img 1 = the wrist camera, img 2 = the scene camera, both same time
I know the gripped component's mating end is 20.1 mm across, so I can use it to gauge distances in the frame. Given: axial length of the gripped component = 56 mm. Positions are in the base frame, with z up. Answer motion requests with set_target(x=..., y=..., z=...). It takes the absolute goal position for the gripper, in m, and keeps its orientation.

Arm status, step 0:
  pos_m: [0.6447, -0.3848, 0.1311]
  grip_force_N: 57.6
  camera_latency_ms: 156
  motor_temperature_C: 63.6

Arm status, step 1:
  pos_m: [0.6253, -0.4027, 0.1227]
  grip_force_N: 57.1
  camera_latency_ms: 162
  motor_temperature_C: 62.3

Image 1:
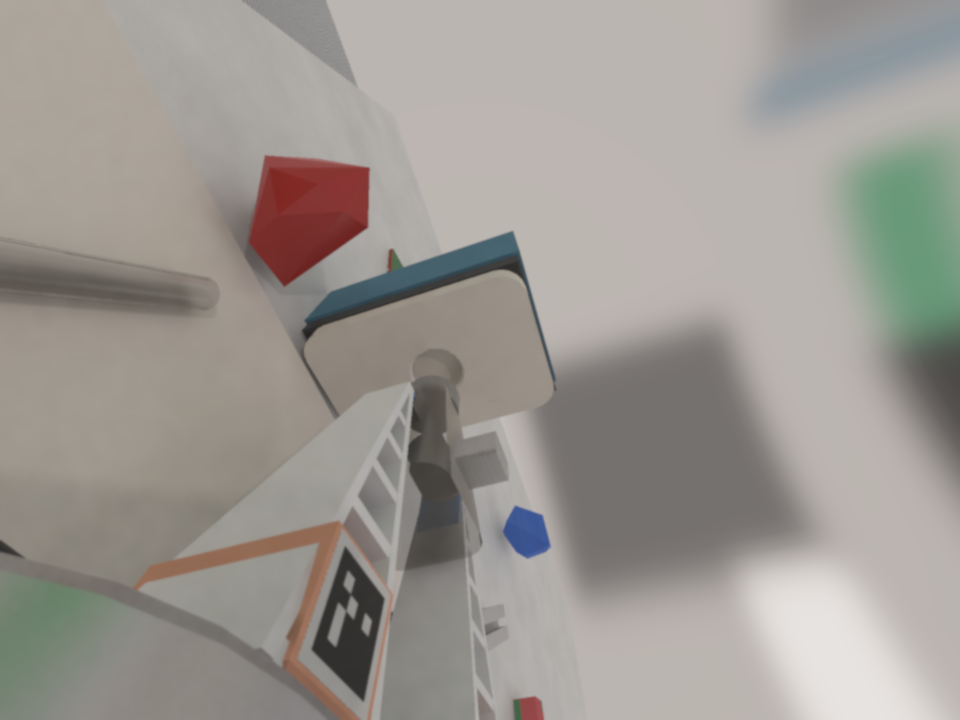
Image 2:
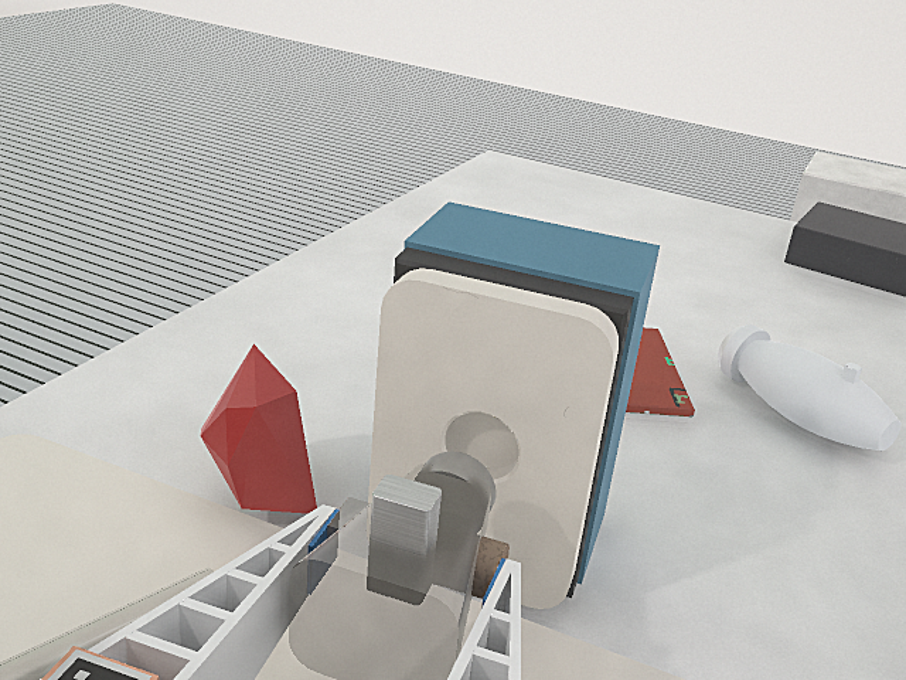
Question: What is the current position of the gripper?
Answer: [0.6253, -0.4027, 0.1227]

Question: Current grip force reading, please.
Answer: 57.1 N
